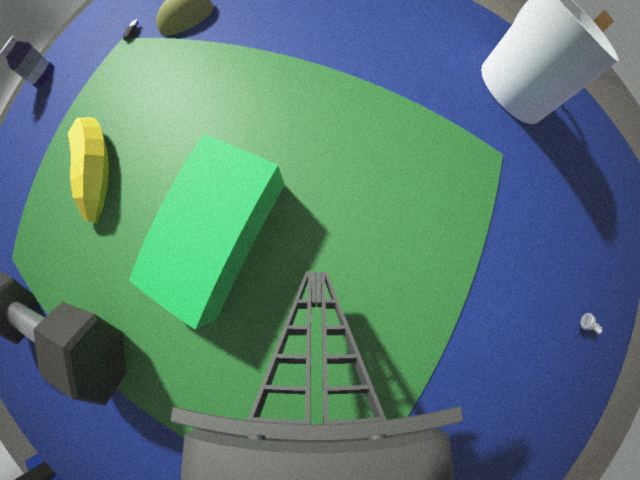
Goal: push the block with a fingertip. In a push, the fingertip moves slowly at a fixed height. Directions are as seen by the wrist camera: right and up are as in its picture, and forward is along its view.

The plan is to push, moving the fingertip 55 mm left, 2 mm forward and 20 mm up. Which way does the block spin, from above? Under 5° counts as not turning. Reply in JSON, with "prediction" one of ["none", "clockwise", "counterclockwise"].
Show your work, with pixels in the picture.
The push goes from (316, 274) to (207, 232).
In the picture, it goes mostly left.
The center of mass is at (205, 229). Projected to the push's height, it's at (199, 227).
The push's line passes through the center of mass.
Pushing left, through the center of mass, slides it with almost no turn.
Answer: {"prediction": "none"}

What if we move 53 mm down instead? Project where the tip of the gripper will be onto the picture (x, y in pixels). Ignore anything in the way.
(316, 374)
